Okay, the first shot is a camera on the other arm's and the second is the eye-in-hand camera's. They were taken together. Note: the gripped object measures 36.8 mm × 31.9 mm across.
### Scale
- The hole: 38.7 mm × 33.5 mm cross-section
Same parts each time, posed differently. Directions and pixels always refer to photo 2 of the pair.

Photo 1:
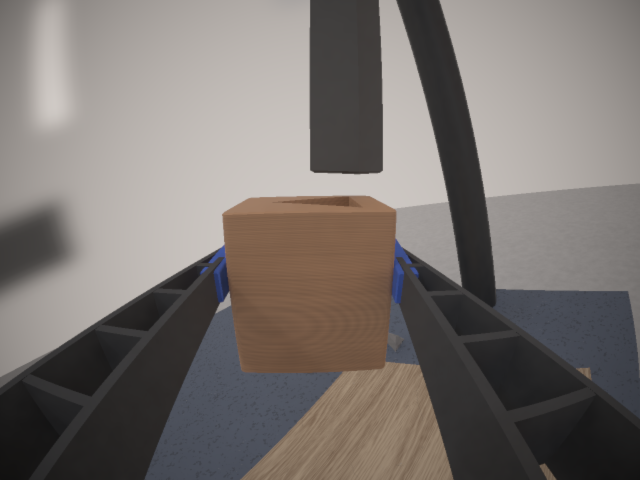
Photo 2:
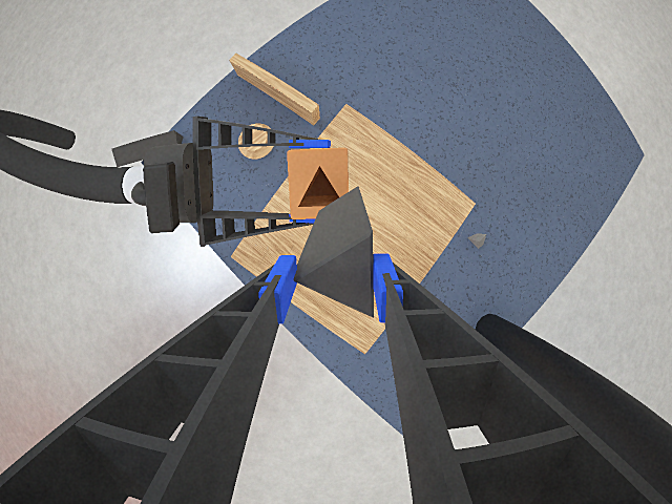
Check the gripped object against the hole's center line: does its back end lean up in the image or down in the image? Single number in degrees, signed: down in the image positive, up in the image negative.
0
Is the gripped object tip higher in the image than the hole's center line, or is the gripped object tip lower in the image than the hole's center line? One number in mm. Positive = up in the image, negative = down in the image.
-11.5
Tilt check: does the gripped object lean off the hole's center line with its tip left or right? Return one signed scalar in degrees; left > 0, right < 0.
0
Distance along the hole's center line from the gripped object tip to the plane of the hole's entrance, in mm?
10.8 mm

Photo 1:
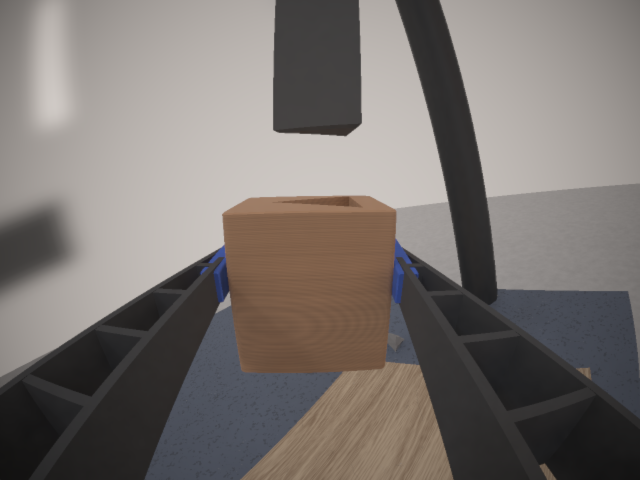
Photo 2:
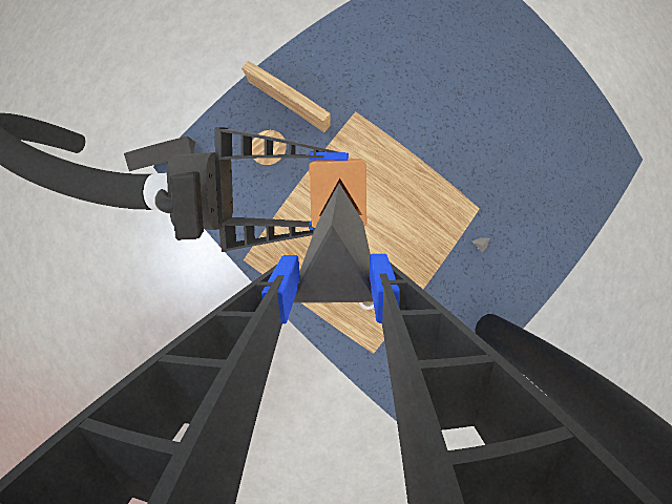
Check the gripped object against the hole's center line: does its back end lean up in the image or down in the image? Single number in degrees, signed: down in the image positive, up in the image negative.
0
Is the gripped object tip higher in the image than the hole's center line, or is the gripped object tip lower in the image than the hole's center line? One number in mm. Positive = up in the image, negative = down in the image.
0.0
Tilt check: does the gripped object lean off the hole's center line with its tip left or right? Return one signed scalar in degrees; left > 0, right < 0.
0
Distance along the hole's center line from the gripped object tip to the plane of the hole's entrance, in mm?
27.6 mm
